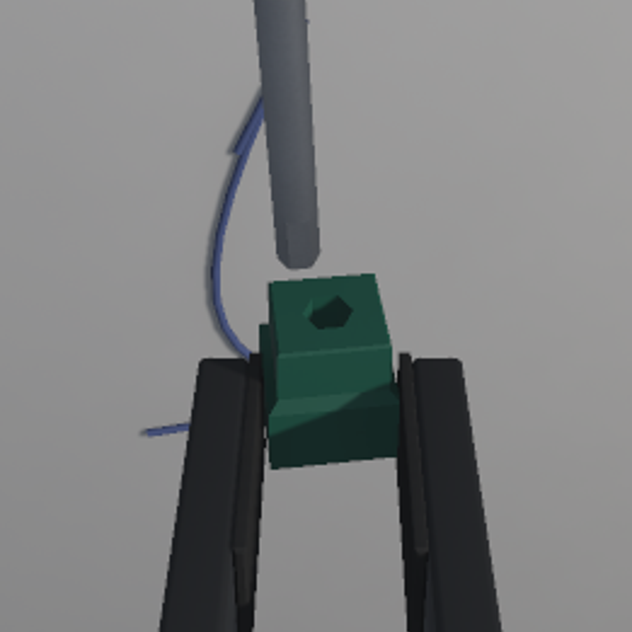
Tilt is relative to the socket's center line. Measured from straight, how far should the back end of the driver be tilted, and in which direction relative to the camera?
2°, away from the camera
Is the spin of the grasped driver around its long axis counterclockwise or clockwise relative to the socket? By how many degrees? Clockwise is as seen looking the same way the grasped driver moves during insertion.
1 degree counterclockwise
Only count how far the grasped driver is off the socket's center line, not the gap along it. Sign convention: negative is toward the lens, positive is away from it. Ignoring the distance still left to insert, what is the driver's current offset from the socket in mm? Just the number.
10
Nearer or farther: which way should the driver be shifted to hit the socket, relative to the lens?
Nearer
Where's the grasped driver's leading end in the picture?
x=298, y=257
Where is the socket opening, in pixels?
x=328, y=311
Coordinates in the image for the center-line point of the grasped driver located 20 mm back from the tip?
x=291, y=155
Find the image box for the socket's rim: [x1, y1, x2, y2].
[303, 295, 352, 329]
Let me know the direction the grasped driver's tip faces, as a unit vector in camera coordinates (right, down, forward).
[0.04, 0.81, 0.59]
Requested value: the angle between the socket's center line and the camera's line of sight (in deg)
45
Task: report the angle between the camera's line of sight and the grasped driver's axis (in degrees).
46
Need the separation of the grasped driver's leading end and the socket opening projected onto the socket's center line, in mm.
1
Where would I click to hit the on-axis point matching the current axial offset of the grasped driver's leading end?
x=328, y=304
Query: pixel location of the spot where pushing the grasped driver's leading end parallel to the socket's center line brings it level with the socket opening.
x=299, y=264
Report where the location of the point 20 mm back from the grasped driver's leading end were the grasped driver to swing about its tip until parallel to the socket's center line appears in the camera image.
x=298, y=152
